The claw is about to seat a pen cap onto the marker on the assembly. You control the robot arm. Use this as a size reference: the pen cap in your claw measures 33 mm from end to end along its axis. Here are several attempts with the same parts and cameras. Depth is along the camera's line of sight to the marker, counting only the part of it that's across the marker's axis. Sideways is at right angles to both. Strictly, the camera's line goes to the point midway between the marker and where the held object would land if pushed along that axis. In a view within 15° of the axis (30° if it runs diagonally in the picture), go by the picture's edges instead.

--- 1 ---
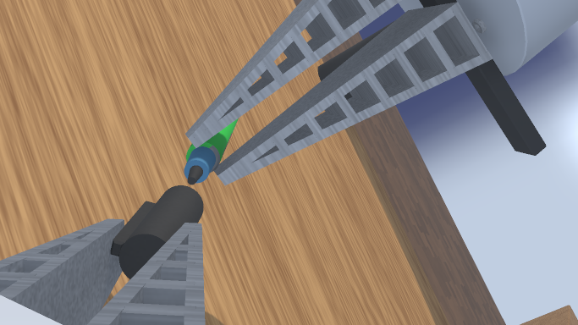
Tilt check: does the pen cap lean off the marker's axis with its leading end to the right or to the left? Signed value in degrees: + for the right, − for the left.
3
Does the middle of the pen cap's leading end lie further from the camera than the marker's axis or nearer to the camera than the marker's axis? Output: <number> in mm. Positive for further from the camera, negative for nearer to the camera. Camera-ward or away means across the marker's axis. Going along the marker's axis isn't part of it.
1.7
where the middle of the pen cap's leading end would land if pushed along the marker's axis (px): [191, 187]

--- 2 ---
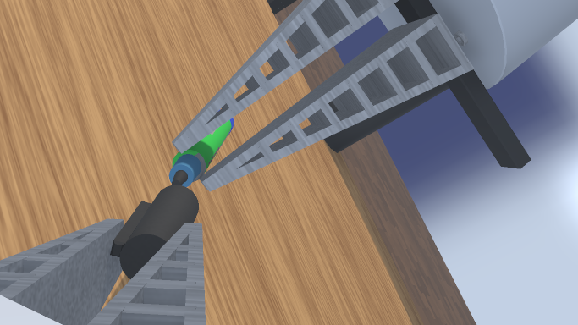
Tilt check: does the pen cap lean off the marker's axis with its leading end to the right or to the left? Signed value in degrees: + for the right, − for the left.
-2
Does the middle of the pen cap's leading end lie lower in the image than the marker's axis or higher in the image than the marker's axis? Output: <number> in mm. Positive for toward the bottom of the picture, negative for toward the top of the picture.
1.7
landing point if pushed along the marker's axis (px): [187, 189]

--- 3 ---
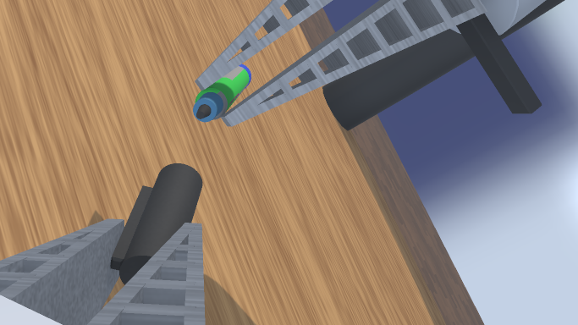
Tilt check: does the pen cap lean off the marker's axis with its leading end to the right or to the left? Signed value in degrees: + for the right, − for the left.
1
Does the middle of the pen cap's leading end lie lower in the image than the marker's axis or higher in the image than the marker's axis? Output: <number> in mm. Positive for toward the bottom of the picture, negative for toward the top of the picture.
11.9
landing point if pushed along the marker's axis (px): [199, 155]

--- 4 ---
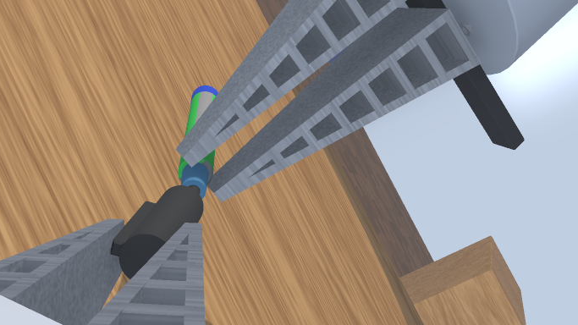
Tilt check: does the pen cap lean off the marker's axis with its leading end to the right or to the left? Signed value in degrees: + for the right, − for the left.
9
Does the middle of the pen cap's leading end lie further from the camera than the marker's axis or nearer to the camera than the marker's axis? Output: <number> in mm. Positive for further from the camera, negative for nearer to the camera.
-2.6
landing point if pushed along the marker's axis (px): [183, 194]

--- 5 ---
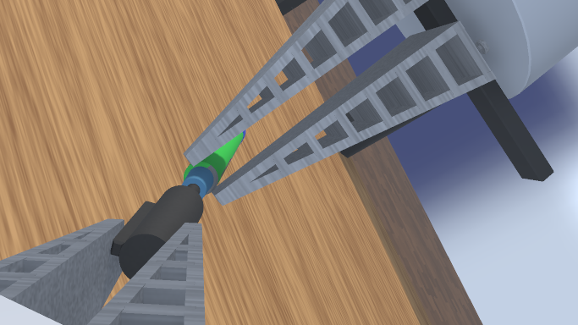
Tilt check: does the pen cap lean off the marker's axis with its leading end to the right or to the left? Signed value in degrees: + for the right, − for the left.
0
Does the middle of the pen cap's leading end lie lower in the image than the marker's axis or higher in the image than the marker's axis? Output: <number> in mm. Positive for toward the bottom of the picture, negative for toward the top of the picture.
0.0
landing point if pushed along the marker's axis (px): [187, 198]

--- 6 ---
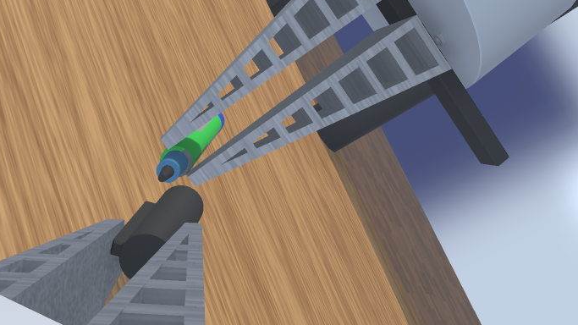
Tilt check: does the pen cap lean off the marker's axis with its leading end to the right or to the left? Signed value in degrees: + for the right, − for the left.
0
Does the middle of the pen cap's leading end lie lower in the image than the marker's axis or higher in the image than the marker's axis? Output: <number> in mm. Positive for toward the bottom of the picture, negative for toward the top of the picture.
1.1
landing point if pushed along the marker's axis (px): [198, 181]

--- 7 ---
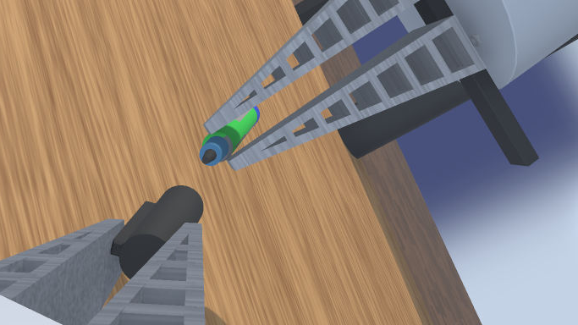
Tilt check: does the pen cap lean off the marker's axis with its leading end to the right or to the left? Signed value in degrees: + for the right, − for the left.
-2
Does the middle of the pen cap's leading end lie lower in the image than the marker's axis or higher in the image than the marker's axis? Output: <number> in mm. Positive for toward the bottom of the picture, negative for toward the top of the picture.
4.7
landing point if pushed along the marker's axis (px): [207, 175]

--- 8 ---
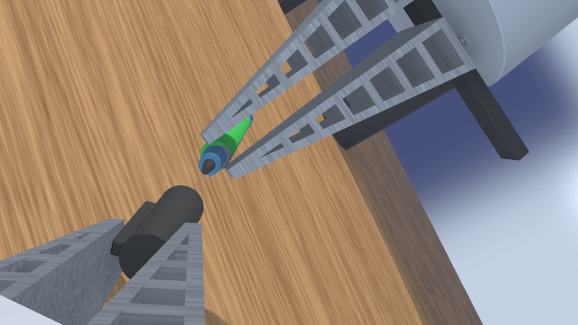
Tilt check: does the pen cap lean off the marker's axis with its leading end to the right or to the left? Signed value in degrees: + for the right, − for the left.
0
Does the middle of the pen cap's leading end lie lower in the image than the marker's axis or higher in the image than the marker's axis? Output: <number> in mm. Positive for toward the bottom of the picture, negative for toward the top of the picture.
0.0
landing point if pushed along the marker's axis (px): [205, 171]
